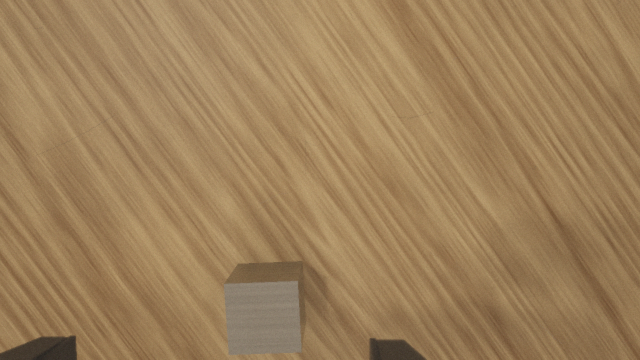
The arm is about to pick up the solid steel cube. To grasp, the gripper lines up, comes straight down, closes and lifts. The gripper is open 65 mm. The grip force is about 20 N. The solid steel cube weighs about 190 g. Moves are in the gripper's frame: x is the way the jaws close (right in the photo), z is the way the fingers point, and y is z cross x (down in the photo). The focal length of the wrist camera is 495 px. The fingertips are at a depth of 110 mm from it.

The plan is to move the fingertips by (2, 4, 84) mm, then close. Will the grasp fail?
Yes
